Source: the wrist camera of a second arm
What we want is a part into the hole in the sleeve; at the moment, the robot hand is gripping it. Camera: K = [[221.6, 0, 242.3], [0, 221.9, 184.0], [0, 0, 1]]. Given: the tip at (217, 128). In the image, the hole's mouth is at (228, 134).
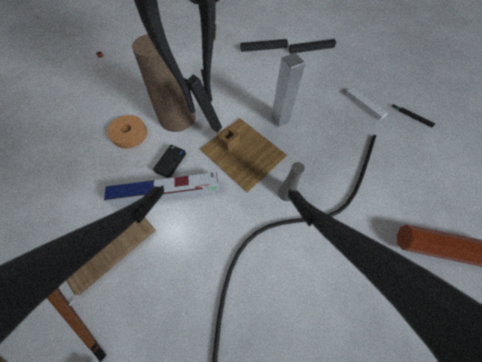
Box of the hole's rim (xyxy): [221, 129, 234, 139]
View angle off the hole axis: 38.2 deg
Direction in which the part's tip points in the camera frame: [0.18, 0.32, 0.93]
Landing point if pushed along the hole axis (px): (217, 129)
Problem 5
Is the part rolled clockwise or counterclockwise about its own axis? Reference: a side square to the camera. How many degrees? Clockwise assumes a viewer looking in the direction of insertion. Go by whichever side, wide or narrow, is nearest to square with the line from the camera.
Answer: Unclear from this view: somewhere between 11.0 deg clockwise and 25.0 deg counterclockwise. I'd look again from closer, or from another side.
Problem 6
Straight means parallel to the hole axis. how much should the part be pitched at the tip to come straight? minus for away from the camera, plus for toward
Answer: +4.7°
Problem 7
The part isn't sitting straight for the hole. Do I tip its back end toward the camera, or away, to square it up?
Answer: Away
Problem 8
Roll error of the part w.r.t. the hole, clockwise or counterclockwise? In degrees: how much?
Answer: Unclear from this view: somewhere between 22.0 deg clockwise and 15.0 deg counterclockwise. A closer look or another angle would help.
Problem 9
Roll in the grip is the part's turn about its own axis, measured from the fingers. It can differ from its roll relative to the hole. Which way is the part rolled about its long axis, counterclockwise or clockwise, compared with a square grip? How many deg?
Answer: Hard to tell from this view: probably between 14.0 deg clockwise and 23.0 deg counterclockwise. A closer look or another angle would help.
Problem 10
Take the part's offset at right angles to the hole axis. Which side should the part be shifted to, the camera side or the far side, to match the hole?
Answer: The camera side, 10 mm.
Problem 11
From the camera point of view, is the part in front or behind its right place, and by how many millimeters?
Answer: Behind, 10 mm
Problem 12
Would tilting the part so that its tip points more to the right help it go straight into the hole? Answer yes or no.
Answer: no
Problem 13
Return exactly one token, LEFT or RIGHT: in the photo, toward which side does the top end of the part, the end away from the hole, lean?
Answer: LEFT
